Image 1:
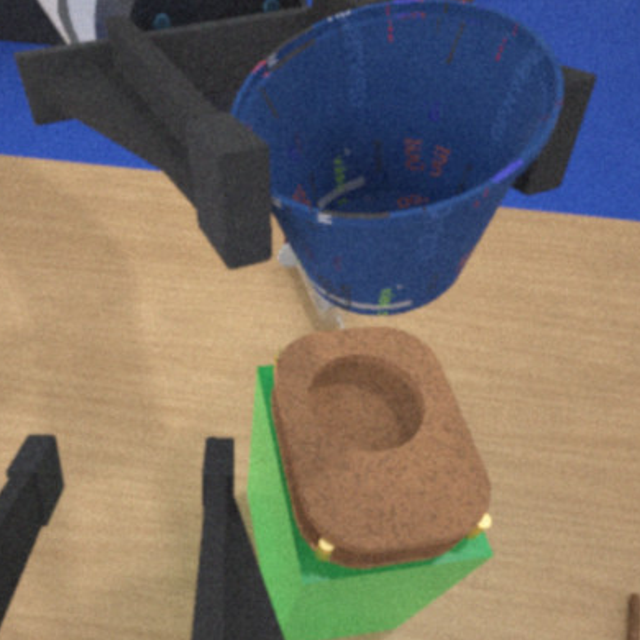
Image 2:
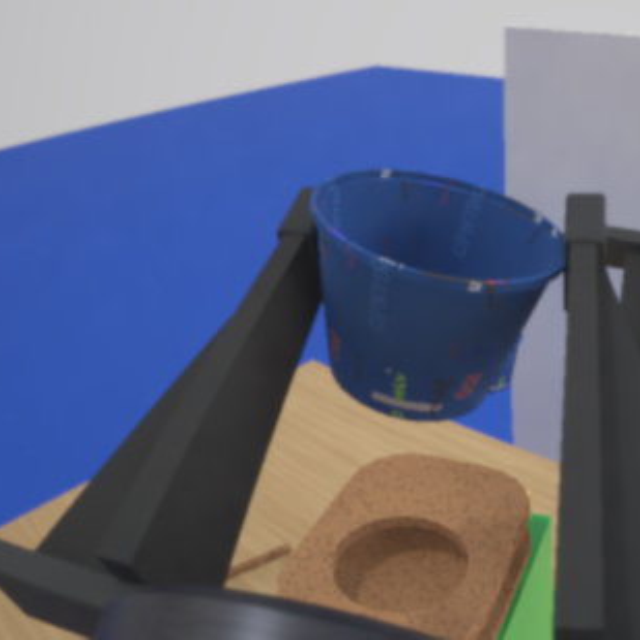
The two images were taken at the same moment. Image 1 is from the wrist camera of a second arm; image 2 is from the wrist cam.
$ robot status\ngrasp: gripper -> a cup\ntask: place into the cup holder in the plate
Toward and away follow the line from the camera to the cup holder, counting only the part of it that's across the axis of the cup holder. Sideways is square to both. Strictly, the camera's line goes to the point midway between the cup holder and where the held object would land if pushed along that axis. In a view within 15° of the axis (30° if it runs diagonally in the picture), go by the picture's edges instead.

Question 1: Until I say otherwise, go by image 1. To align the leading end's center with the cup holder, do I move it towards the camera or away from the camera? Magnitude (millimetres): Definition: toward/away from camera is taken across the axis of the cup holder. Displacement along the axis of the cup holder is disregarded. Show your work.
Image 1: leading end at (382, 250), cup holder at (366, 400)
Image 2: leading end at (408, 372), cup holder at (399, 561)
Let g be the gap along the axis, d the offset away from image 1's camera, and s the offset to the right in image 1
s ≈ -9.5 mm
In image 1 it looks 34.7 mm out along the axis: 0.58 g + 0.82 d + 0.03 s = 34.7
In image 2 it looks 43.5 mm out along the axis: 0.69 g - 0.34 d + 0.63 s = 43.5
Solving: g = 68.8 mm, d = -6.0 mm
Final answer: away, 6.0 mm
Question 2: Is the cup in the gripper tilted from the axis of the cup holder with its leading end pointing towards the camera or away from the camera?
away
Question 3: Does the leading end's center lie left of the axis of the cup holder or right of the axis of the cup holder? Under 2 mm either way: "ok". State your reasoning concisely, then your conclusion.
Leading end at (382, 250), cup holder at (366, 400)
Gap along the axis ≈ 68.5 mm
Pushed straight in, it lands at (334, 404)
Its miss has a component of 28.1 px left
Scale that way ≈ 2.98 px/mm
Offset = 28.1 / 2.98 = 9.4 mm
Final answer: left
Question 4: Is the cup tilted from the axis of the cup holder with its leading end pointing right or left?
right
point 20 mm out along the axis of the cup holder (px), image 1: (379, 365)
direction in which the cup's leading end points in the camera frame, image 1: [0.23, 0.44, 0.87]
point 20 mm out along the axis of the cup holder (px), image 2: (390, 512)
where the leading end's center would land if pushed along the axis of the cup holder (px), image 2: (434, 570)
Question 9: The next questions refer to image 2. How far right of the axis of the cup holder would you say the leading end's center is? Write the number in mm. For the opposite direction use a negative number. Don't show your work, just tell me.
9.6
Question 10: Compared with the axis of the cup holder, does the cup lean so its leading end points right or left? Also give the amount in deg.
left, 14°
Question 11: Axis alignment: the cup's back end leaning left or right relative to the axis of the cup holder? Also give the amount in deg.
right, 14°
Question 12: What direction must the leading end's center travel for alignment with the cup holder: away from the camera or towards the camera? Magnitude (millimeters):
away, 5.3 mm
